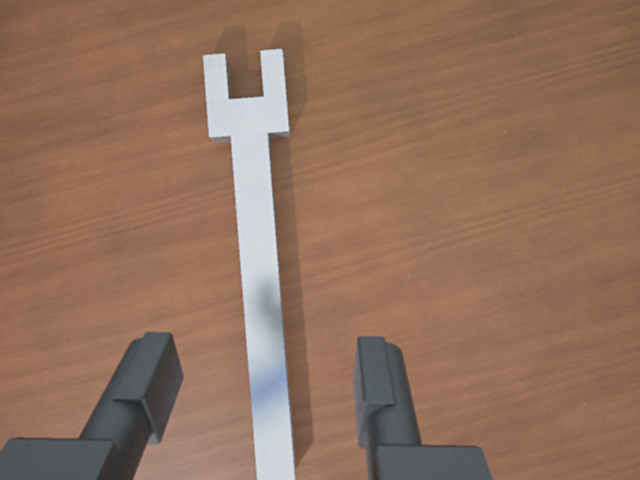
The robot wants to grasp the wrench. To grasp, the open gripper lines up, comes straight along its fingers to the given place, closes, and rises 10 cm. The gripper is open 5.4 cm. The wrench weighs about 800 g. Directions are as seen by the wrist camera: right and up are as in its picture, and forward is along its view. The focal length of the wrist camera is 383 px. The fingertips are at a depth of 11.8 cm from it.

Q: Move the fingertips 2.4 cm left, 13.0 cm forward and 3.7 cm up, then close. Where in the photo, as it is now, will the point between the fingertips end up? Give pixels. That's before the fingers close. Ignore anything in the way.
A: (257, 237)

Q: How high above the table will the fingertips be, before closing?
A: 1.2 cm

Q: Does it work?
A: Yes.

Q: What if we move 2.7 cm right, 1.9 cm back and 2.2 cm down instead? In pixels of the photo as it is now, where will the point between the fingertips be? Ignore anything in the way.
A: (363, 463)

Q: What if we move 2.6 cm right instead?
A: (352, 357)
